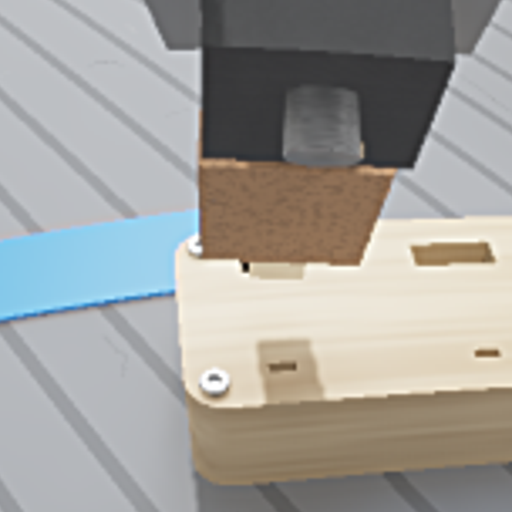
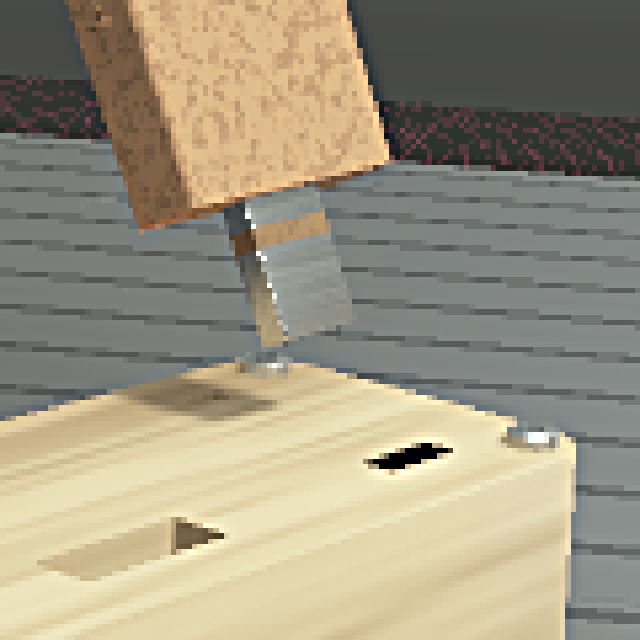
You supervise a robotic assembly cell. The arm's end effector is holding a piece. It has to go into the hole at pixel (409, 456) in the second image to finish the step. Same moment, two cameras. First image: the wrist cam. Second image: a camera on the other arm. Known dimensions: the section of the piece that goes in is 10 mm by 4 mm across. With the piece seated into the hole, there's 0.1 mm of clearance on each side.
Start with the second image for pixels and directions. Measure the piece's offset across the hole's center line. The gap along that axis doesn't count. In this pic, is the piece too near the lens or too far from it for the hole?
Too far
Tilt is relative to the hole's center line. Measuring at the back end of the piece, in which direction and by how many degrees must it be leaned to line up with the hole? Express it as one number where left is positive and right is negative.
-19°
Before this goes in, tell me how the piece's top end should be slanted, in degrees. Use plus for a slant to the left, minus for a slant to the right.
-19°
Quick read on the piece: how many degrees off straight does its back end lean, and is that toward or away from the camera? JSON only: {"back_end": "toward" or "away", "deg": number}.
{"back_end": "away", "deg": 16}
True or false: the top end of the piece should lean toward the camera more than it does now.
True
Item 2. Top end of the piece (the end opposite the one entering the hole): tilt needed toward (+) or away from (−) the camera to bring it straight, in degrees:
16°
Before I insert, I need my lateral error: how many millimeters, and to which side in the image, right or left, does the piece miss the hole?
10.5 mm, left
